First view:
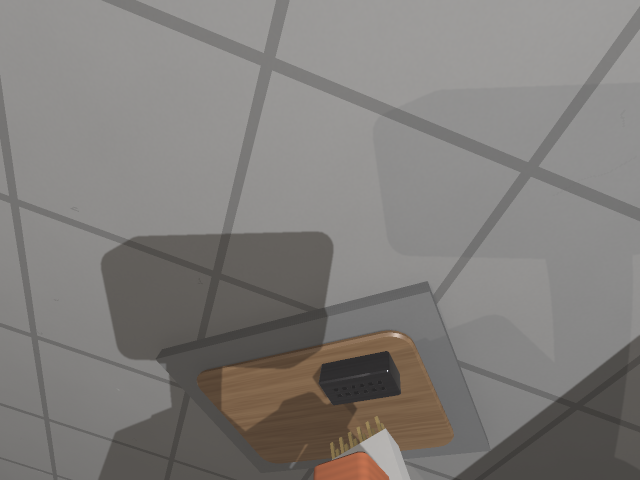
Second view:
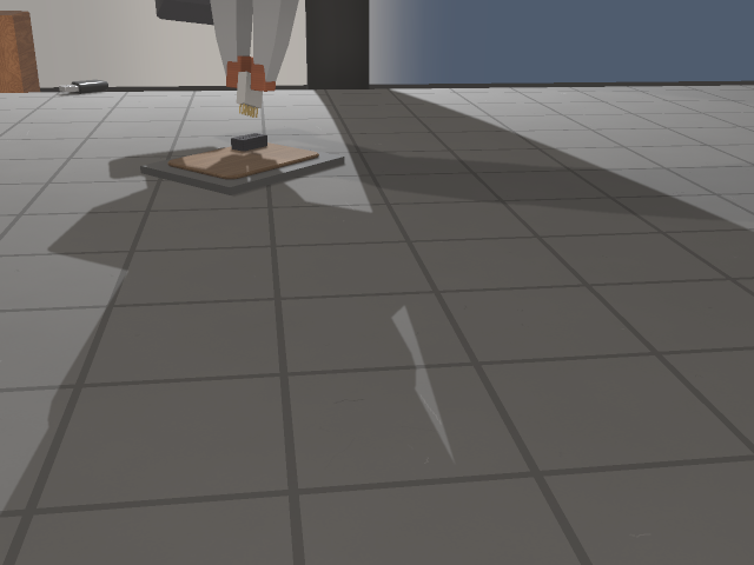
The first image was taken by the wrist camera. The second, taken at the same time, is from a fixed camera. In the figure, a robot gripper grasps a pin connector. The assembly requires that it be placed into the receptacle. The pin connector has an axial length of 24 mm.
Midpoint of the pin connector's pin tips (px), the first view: (356, 434)
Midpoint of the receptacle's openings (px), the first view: (359, 389)
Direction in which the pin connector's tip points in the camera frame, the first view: [-0.09, -0.26, 0.96]
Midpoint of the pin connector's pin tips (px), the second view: (248, 115)
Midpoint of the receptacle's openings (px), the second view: (249, 136)
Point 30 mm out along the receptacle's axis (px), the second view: (246, 85)
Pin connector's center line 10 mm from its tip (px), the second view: (249, 98)
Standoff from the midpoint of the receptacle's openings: 12 mm
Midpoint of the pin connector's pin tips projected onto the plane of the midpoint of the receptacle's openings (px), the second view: (249, 136)
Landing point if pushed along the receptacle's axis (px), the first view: (359, 389)
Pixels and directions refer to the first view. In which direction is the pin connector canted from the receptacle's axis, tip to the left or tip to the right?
Left
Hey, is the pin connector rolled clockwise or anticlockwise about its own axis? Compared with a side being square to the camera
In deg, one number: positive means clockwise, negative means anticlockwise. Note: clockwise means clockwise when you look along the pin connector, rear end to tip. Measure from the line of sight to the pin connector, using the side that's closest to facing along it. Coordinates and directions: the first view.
-20
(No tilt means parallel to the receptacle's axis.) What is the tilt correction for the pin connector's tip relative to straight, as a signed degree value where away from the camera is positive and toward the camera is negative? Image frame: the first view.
-16°
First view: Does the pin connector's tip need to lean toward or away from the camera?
It needs to lean toward the camera.
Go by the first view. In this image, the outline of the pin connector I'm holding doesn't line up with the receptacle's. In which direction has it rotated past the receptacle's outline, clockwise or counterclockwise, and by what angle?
Counterclockwise, 8°.
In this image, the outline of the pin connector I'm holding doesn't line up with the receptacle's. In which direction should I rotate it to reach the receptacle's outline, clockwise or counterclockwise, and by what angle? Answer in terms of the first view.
Clockwise, 8°.
